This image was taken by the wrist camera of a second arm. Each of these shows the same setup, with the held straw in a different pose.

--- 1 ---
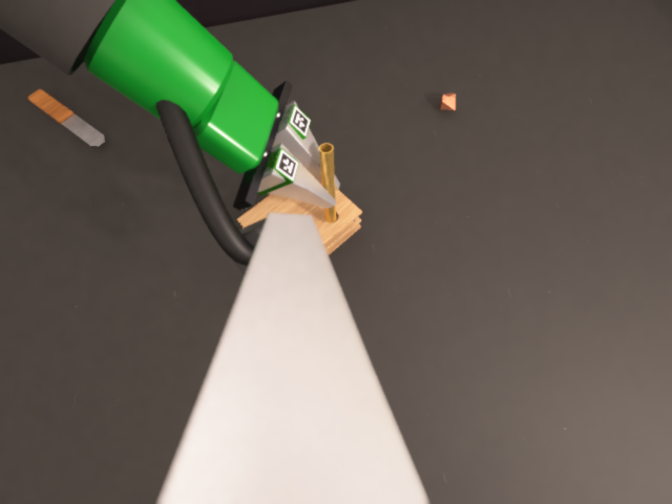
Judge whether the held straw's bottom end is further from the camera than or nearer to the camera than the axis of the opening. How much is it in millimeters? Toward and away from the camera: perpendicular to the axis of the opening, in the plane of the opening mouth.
4.5 mm nearer

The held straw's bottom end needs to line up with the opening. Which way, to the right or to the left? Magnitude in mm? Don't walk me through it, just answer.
1.1 mm right

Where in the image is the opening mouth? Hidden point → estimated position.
[331, 216]

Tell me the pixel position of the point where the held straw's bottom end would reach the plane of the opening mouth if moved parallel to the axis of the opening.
[330, 220]

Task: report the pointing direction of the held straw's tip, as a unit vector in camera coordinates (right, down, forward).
[0.03, 0.54, 0.84]

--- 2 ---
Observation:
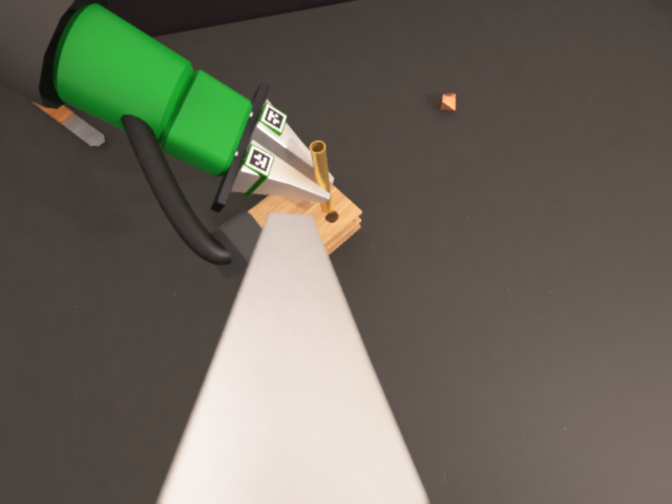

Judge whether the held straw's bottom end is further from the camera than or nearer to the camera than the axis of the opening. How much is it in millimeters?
0.5 mm nearer

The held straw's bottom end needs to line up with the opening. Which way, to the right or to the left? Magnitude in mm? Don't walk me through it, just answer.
3.6 mm right

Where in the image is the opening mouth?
[331, 216]

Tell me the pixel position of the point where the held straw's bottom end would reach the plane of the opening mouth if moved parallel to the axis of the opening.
[327, 217]

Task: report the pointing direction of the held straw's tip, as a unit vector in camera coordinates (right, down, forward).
[0.05, 0.39, 0.92]

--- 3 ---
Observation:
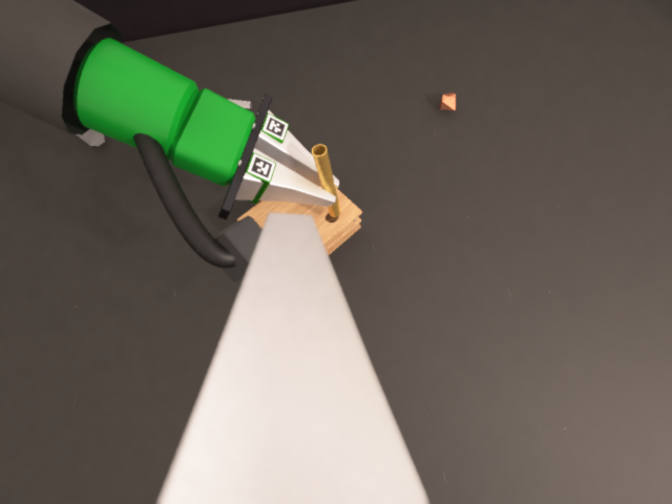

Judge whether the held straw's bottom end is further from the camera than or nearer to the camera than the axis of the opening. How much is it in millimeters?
2.7 mm nearer

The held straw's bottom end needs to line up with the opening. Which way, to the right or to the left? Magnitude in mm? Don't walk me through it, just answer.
3.5 mm left

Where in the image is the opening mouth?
[331, 216]

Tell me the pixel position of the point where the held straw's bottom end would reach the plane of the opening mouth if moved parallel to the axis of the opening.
[335, 218]

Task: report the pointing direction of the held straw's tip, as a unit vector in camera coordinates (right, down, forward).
[0.13, 0.42, 0.90]

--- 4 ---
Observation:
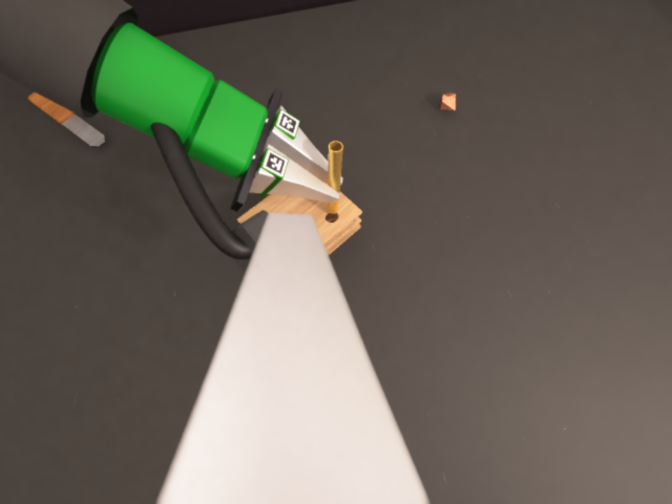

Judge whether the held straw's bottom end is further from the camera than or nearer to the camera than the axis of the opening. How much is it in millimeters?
6.0 mm further

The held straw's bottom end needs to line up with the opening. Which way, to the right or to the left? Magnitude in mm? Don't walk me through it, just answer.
1.7 mm left

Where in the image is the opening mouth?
[331, 216]

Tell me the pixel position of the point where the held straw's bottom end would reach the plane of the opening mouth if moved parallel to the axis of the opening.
[333, 210]

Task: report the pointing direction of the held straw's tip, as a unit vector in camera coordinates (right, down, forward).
[-0.03, 0.44, 0.90]

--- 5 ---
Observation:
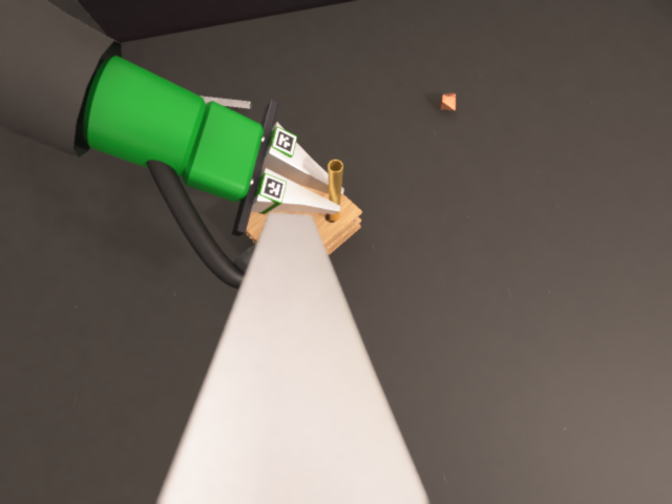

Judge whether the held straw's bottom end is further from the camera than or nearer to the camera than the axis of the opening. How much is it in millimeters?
0.8 mm nearer

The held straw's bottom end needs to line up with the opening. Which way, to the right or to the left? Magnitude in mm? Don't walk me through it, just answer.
2.7 mm left

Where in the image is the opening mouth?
[331, 216]

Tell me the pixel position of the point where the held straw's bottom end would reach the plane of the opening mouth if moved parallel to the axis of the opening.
[334, 216]

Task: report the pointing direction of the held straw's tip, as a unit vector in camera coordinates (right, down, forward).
[-0.01, 0.33, 0.94]

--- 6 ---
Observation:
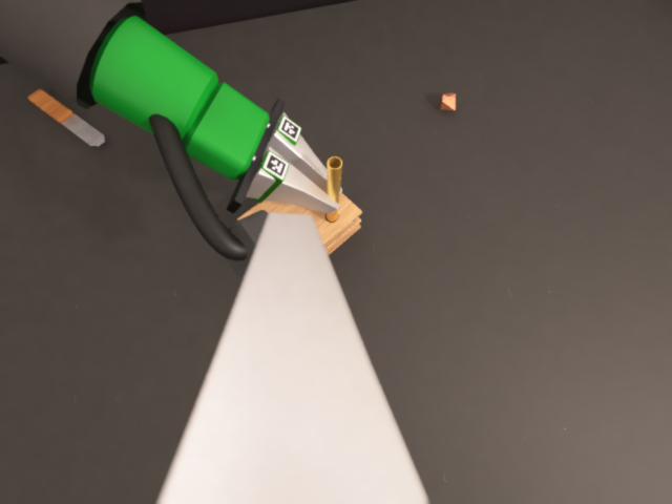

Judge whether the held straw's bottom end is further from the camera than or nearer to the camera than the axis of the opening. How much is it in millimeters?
2.6 mm nearer

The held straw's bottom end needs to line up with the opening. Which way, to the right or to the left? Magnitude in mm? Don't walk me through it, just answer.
0.4 mm left

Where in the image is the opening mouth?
[331, 216]

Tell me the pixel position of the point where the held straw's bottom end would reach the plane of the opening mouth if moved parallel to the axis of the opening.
[332, 218]

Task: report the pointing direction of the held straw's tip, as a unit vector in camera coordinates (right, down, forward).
[-0.04, 0.36, 0.93]

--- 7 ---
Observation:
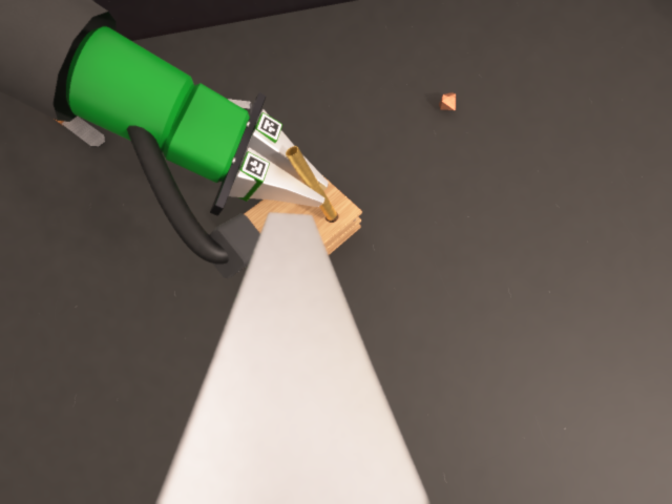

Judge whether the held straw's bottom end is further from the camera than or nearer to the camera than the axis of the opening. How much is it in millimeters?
1.8 mm nearer

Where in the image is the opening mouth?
[331, 216]

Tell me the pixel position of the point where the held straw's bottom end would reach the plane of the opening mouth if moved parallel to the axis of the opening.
[331, 218]

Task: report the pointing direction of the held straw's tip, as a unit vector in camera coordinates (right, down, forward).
[0.35, 0.49, 0.80]
